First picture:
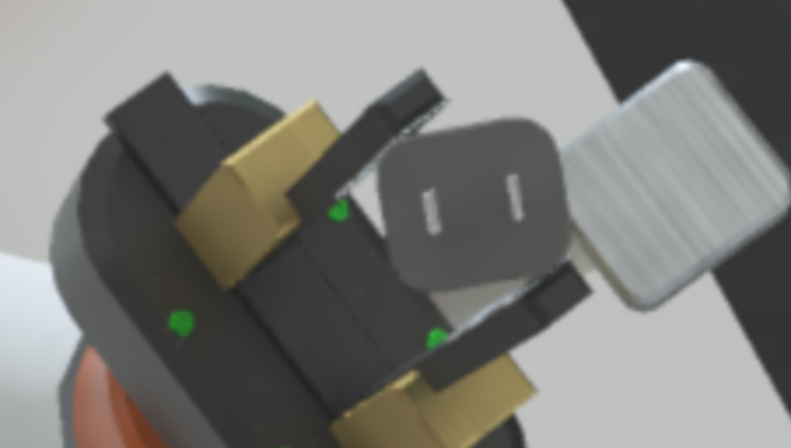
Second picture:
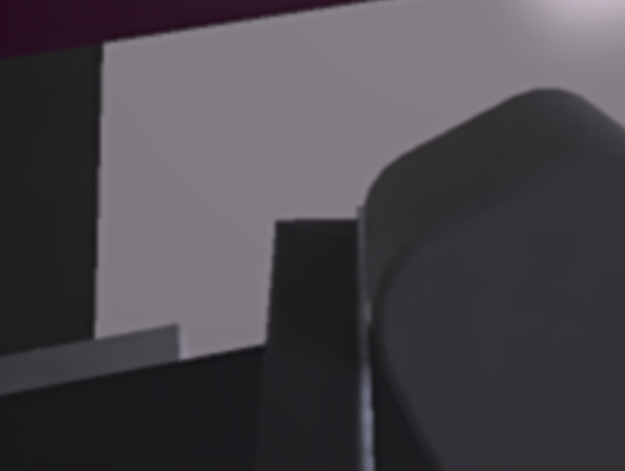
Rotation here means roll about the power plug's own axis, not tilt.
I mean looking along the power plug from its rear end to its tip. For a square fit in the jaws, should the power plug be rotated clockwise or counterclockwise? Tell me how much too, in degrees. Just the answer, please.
clockwise, 27 degrees

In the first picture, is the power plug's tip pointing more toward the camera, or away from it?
toward
